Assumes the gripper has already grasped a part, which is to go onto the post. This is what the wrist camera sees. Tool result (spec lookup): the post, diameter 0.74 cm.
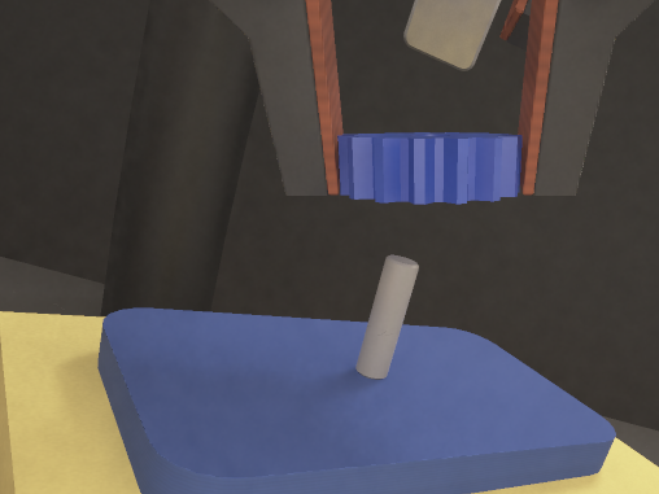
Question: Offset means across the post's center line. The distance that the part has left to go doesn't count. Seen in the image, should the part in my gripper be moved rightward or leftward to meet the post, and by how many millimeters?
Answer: Leftward, 1.4 mm
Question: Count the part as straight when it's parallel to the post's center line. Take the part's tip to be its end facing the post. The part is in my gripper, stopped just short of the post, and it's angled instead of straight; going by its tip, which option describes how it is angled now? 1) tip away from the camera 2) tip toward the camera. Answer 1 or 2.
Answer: 1
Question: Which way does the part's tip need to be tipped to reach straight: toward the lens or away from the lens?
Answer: Toward the lens, by 2°.
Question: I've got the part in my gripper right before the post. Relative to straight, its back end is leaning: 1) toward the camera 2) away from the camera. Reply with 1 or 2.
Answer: 1
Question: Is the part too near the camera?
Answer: No
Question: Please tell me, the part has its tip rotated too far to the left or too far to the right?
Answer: Too far to the right.
